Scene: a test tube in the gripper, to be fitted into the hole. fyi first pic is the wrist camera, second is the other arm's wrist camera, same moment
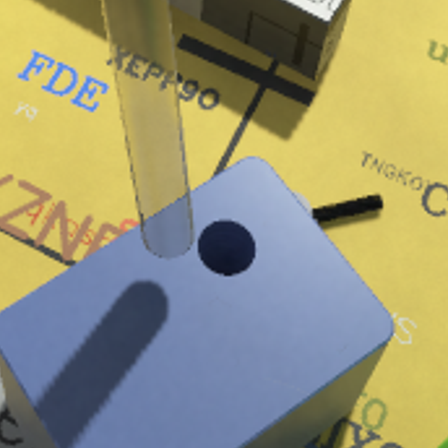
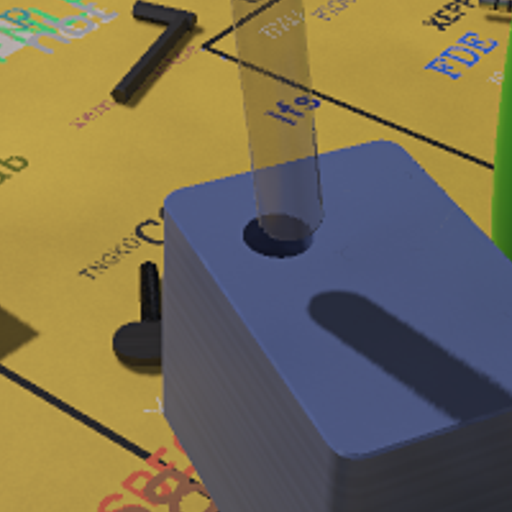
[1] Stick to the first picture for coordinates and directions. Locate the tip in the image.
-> (168, 237)
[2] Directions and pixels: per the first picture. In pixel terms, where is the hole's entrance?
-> (226, 247)
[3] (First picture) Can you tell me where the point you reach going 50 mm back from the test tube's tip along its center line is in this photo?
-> (146, 83)
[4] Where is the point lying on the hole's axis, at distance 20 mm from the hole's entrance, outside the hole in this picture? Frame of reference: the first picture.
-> (234, 206)
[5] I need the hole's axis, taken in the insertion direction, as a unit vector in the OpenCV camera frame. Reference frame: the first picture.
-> [0.01, 0.59, 0.80]
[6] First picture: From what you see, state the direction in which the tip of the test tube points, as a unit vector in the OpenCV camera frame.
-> [0.11, 0.68, 0.72]
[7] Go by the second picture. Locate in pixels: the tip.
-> (291, 220)
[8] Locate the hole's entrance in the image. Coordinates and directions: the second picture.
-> (278, 235)
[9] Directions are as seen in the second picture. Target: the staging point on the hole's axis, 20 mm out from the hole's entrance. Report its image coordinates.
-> (283, 134)
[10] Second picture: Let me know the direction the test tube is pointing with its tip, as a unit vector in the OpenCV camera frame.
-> [0.11, 0.81, 0.57]
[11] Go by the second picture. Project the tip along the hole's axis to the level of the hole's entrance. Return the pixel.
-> (287, 284)
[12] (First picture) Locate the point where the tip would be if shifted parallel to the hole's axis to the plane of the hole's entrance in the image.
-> (166, 261)
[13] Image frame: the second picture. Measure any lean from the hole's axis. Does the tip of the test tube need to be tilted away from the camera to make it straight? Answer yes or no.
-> no
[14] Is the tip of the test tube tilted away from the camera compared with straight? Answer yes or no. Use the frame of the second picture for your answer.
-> yes
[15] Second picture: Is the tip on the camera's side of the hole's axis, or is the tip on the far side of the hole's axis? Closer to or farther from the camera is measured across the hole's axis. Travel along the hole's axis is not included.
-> Camera's side
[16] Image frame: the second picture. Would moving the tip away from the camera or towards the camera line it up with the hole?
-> Away
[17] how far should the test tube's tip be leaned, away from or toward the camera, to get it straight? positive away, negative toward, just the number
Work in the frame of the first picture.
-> +6°
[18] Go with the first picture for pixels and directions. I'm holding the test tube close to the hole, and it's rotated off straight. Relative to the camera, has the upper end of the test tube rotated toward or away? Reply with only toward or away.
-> away
